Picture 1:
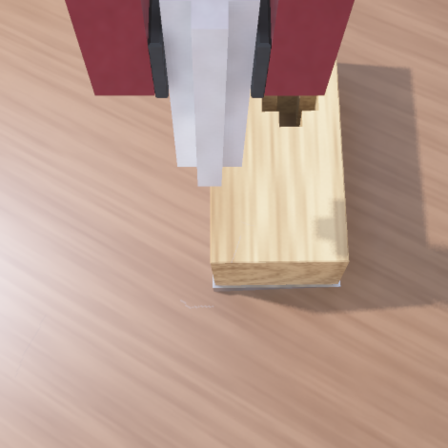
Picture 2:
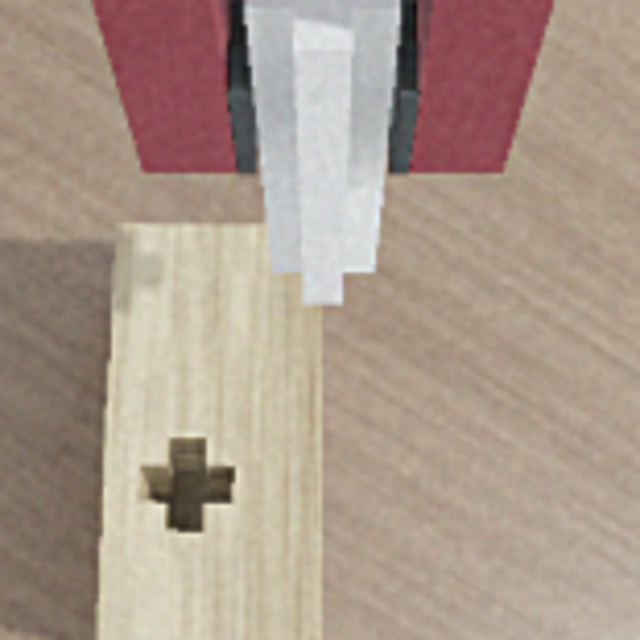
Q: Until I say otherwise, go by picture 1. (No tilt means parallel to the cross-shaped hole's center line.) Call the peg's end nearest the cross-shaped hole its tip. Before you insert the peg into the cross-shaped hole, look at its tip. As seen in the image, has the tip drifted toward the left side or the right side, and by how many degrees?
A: The left side, 3 degrees

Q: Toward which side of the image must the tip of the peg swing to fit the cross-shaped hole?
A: Right

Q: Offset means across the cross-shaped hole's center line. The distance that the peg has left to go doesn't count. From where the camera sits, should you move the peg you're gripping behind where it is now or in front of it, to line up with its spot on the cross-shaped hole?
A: Behind

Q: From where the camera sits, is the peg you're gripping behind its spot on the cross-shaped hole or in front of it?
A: In front

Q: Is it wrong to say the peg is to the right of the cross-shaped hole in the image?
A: Yes

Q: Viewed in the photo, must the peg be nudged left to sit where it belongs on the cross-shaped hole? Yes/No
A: No

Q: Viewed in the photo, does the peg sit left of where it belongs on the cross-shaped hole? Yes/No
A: Yes
